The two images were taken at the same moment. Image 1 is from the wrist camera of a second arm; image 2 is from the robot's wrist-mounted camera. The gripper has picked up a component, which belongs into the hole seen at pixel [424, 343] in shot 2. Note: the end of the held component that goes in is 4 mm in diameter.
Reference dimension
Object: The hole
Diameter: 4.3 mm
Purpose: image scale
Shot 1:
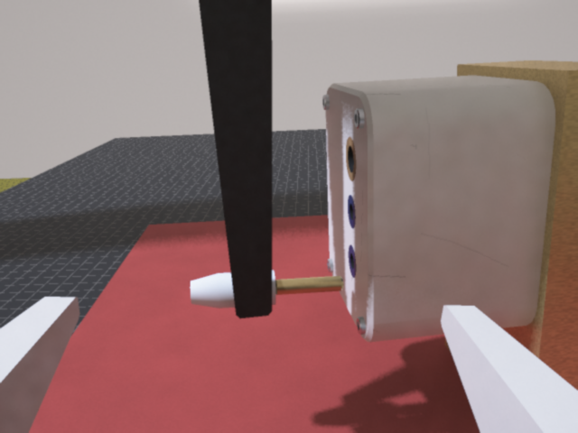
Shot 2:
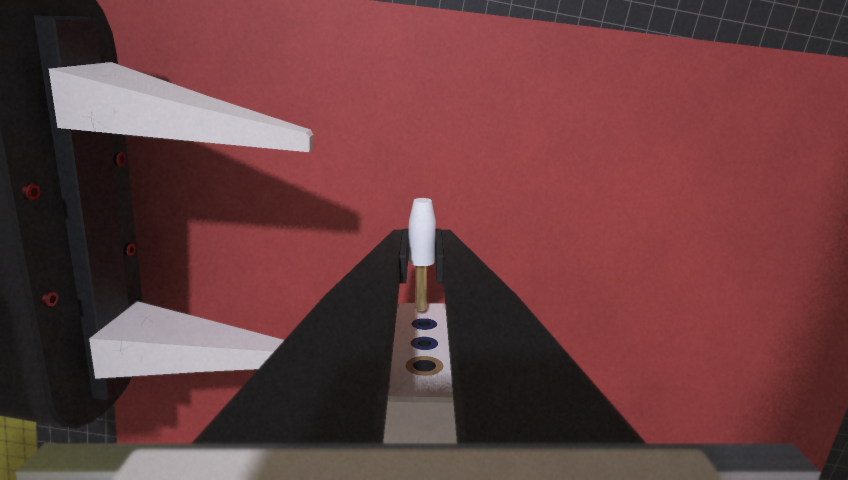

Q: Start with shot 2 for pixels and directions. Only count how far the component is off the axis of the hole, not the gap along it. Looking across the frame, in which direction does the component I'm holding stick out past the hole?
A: To the left.

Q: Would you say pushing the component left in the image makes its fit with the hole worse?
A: Yes

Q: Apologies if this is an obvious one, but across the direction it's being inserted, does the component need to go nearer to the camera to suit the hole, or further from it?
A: nearer

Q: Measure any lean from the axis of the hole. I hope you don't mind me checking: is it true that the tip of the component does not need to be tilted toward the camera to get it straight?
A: No

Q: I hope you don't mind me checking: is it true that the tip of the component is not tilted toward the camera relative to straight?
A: Yes

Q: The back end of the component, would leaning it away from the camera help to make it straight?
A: Yes
